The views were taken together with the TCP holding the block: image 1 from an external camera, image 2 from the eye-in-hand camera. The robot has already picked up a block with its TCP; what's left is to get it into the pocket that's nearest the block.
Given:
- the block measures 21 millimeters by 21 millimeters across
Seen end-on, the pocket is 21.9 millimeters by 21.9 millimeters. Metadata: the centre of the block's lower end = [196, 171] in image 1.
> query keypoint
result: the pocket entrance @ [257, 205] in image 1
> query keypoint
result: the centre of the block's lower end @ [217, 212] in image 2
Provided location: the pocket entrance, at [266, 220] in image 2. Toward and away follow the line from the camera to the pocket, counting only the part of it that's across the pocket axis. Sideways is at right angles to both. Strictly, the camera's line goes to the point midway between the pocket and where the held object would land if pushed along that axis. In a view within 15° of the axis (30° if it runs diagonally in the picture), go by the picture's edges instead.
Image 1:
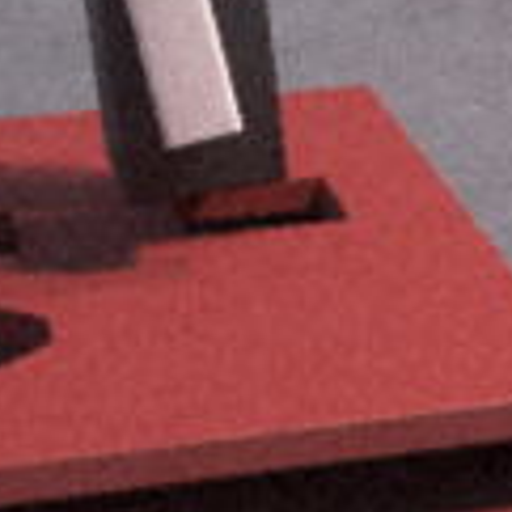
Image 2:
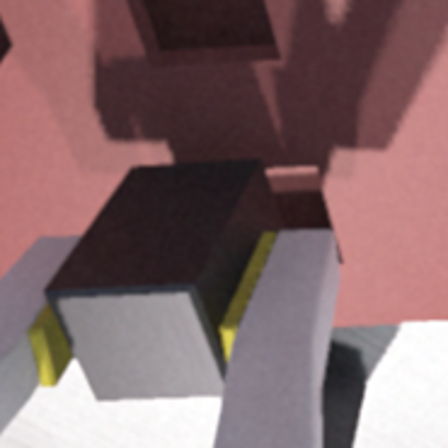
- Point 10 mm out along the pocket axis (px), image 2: [250, 262]
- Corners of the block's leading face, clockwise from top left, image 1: [113, 161], [254, 138], [281, 181], [134, 206]
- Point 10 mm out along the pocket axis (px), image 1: [252, 135]
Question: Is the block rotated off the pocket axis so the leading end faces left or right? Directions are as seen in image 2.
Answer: Right
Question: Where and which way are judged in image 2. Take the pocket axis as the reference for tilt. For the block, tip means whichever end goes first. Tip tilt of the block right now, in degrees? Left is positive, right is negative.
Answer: -4°
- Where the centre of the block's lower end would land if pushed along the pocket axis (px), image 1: [199, 220]
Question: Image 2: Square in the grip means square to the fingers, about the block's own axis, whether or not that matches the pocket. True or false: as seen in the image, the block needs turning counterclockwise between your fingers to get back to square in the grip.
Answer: False
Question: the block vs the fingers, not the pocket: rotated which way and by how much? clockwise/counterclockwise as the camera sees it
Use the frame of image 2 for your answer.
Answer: counterclockwise, 6°
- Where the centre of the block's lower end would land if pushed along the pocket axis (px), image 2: [230, 183]
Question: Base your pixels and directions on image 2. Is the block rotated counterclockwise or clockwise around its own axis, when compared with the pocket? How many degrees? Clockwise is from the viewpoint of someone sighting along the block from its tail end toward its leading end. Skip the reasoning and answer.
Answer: Counterclockwise, 2°
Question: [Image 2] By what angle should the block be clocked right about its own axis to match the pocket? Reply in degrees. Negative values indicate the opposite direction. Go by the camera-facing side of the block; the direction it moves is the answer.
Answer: 2
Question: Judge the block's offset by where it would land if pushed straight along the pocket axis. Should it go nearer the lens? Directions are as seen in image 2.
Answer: No
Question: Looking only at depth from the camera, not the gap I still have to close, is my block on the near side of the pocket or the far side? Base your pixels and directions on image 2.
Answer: It's on the near side.
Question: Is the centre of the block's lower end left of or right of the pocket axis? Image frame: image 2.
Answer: Left
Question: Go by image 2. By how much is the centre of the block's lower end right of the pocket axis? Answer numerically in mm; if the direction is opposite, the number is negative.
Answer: -7.7
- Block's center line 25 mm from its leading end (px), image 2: [153, 326]
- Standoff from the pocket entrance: 6.9 mm
